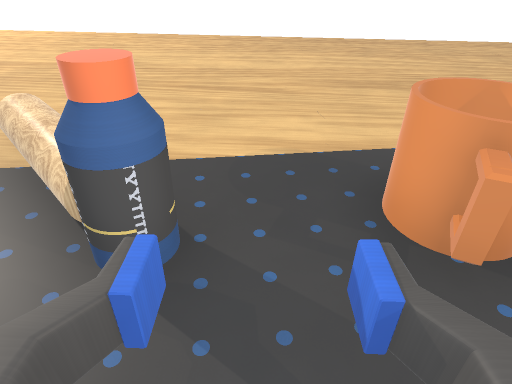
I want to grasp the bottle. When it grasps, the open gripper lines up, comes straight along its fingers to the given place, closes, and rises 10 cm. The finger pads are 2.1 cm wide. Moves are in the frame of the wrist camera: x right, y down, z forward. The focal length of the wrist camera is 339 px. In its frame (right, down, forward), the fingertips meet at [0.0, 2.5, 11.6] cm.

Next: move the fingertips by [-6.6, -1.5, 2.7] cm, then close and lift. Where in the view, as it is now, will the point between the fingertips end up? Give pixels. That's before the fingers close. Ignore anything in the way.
[101, 214]

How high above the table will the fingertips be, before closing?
4.0 cm

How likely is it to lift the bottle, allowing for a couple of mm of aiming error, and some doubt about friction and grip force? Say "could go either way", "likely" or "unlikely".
unlikely

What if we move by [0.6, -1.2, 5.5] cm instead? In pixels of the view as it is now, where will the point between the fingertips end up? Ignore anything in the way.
[268, 216]

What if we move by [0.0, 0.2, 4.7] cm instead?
[256, 247]

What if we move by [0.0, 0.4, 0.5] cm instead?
[256, 272]

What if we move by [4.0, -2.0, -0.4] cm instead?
[379, 207]
